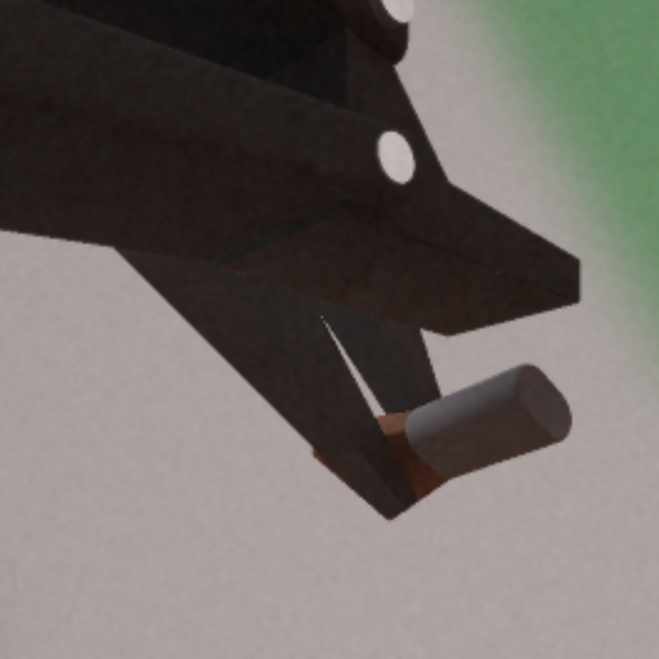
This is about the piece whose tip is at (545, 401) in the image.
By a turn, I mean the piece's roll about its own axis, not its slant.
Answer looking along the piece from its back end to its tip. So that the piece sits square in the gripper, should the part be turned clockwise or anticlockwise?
anticlockwise
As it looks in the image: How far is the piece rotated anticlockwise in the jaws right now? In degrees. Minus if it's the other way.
+22
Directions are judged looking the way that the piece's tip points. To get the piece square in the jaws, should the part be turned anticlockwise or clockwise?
anticlockwise
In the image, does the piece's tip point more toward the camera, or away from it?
toward
